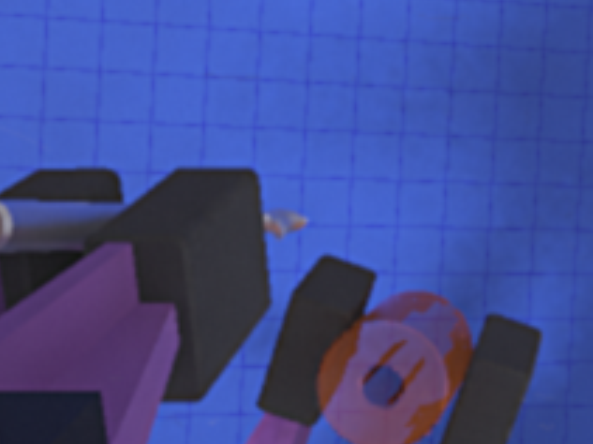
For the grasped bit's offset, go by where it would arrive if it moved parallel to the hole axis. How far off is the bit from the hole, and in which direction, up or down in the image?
23 mm up

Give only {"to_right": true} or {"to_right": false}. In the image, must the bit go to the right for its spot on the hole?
{"to_right": true}

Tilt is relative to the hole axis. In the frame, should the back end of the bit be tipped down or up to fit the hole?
down

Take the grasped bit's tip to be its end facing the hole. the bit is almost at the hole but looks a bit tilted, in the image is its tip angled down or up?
its tip is angled down.

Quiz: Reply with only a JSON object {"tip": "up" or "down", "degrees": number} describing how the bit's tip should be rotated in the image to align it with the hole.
{"tip": "up", "degrees": 7}

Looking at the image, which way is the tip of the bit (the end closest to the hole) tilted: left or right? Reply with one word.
right

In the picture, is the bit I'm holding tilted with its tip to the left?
No
